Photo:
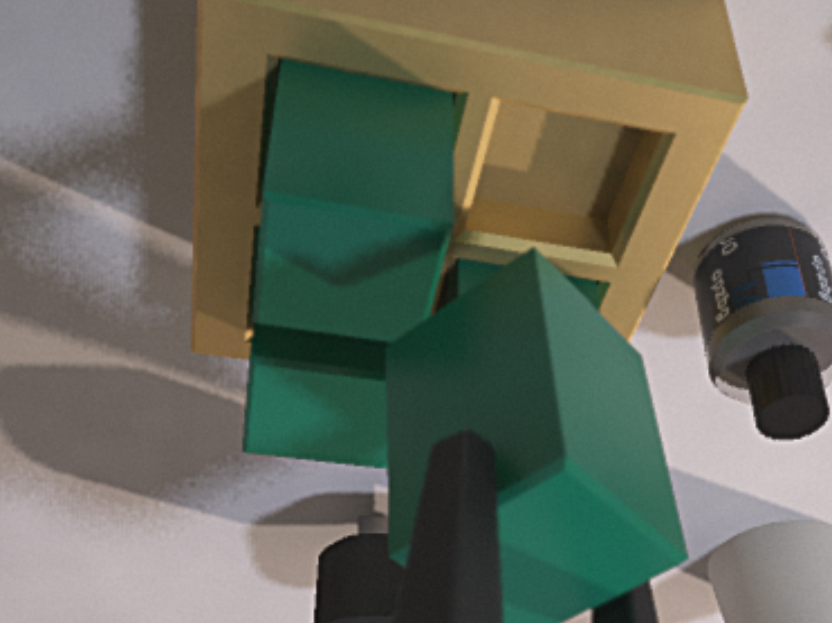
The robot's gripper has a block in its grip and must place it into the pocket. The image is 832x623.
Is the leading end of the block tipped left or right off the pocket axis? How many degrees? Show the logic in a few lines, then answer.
Leading end at (515, 346)
30 mm back along its center line: (537, 521)
If it were straight, that would be at (524, 537)
The difference has a component of 14.6 px right
At about 8.57 px/mm, that's 14.6 / 8.57 = 1.7 mm
Its rear end leans asin(1.7 / 30) = 3° that way, so its leading end points left
So: Left, 3°
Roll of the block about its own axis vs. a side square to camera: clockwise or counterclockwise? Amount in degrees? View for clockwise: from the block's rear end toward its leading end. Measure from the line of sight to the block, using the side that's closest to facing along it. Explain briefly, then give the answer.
Across its leading end, its midline runs from (451, 387) to (584, 302)
Square to the camera, that would run from (431, 357) to (599, 336)
So it's rolled about 33° counterclockwise
So: Counterclockwise, 33°
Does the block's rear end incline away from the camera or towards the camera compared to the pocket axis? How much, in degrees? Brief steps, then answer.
If it were straight, the block would be seen about 48° from end-on
It's seen about 42° from end-on
Its rear end leans 48 - 42 = 6° towards the camera, so its leading end points away from the camera
So: Towards, 6°
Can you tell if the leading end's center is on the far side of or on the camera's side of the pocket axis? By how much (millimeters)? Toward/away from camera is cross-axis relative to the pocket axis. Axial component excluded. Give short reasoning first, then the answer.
Leading end at (515, 346), pocket at (560, 189)
Gap along the axis ≈ 37.0 mm
Pushed straight in, it lands at (507, 164)
Its miss has a component of 28.9 px towards the camera
Scale that way ≈ 5.18 px/mm
Offset = 28.9 / 5.18 = 5.6 mm
So: Camera's side, 5.6 mm
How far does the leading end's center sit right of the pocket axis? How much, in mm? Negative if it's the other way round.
-7.8
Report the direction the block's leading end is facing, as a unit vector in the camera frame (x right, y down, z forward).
[-0.10, -0.76, 0.65]
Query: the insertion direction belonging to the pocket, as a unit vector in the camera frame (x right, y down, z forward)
[-0.04, -0.82, 0.57]
